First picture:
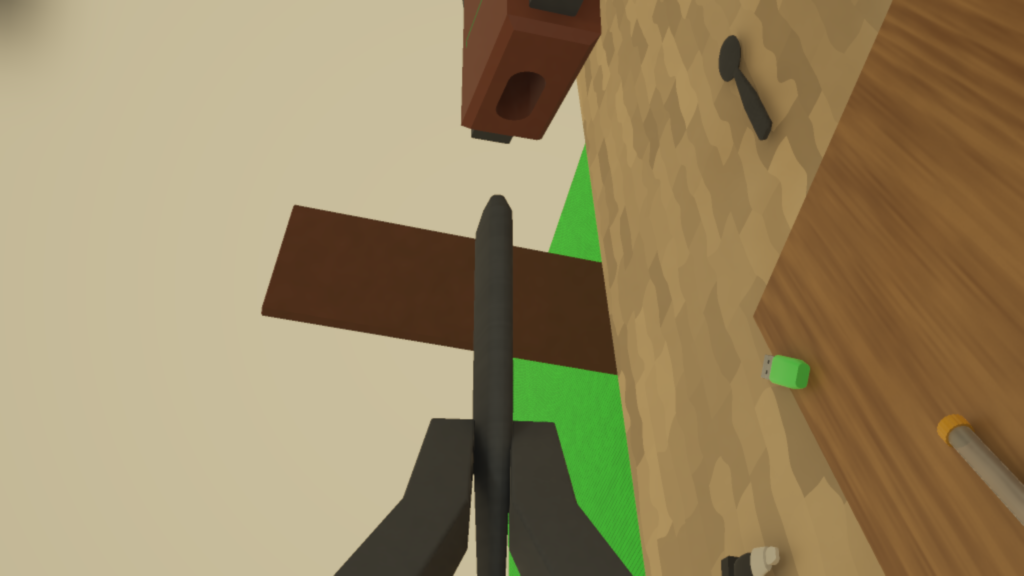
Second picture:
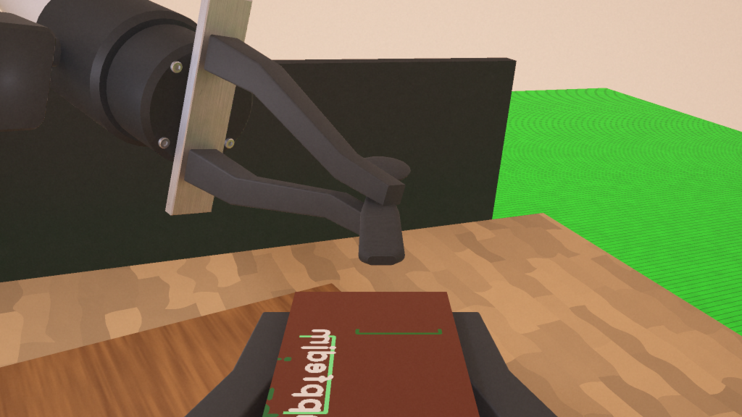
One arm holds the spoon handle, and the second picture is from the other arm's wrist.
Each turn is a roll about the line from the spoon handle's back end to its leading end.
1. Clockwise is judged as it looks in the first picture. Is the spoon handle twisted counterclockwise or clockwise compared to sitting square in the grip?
Clockwise
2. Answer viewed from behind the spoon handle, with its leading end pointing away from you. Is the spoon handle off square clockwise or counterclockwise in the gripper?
Clockwise
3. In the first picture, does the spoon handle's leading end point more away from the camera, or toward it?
Away
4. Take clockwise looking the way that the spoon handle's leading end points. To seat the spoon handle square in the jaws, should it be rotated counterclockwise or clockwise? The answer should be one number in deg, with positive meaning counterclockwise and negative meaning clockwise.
16
